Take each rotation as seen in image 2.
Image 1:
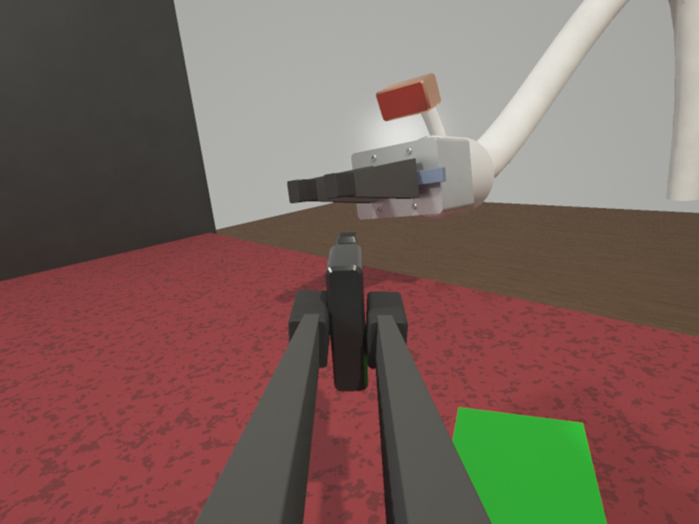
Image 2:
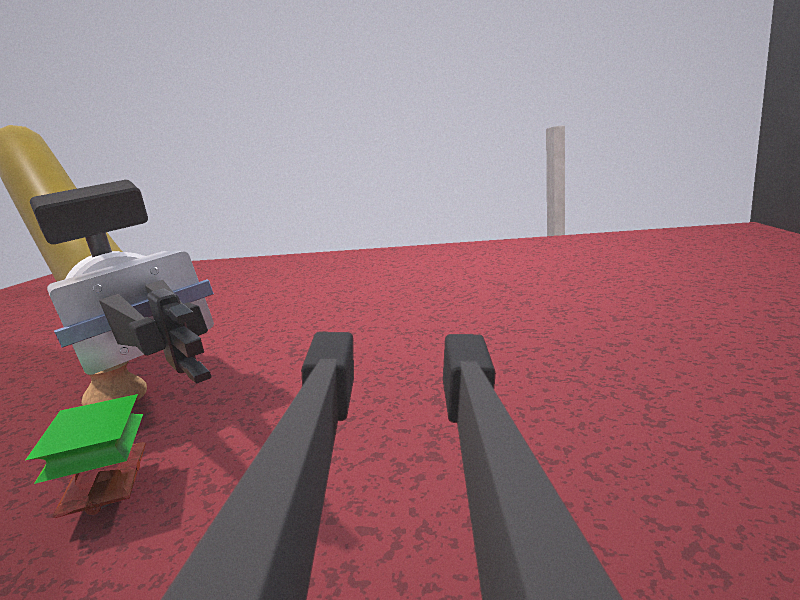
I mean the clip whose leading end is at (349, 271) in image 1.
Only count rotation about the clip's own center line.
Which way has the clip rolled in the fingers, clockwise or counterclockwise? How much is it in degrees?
clockwise, 4 deg
